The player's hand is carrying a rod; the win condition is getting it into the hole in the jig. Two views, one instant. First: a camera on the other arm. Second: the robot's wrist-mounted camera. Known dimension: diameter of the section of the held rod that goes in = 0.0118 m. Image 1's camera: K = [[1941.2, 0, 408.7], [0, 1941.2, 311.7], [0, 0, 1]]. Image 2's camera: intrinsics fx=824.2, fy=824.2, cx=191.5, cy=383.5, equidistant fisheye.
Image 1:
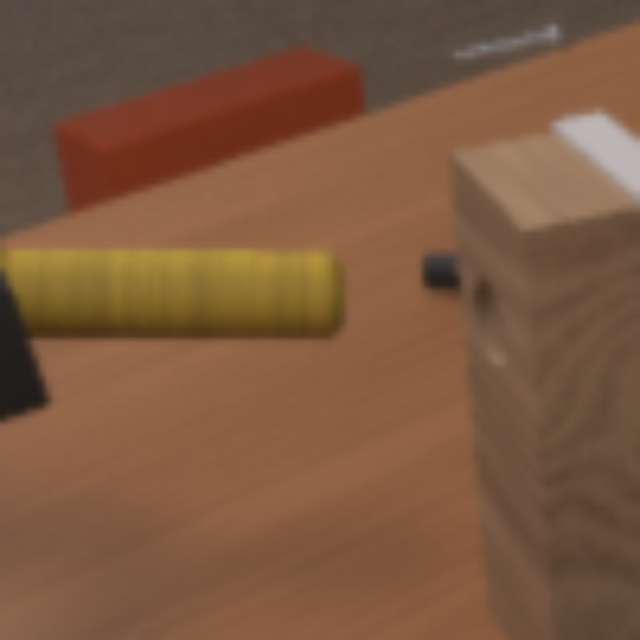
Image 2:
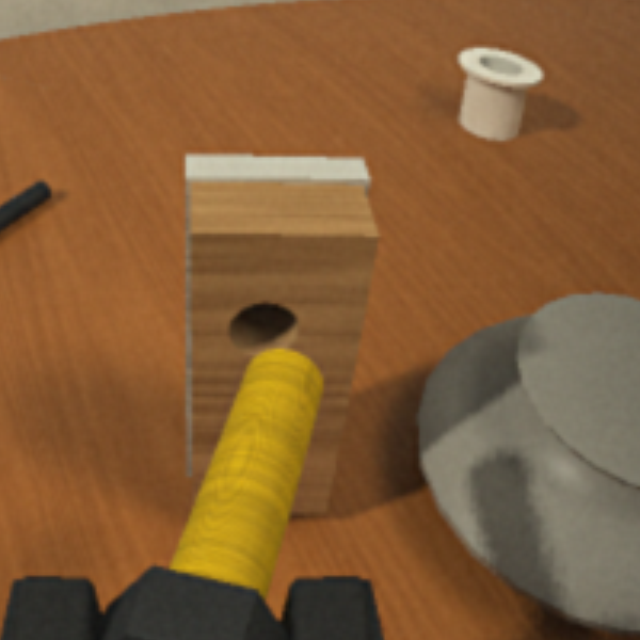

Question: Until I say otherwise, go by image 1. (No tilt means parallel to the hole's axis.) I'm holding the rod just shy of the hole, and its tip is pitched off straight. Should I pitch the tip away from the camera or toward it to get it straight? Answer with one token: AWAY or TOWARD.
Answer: AWAY
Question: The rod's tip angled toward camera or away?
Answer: toward
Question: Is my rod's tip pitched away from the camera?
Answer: No.
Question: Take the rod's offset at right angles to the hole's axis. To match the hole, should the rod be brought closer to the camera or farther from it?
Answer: Farther
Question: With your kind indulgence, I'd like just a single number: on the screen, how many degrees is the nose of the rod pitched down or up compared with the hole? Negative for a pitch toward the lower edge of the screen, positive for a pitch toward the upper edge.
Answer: -13°
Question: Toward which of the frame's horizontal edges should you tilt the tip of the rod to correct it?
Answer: Toward the top edge
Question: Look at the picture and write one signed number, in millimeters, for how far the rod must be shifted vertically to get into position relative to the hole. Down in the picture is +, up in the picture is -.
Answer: +8 mm
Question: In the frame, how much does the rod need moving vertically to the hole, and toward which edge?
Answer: 8 mm, toward the bottom edge
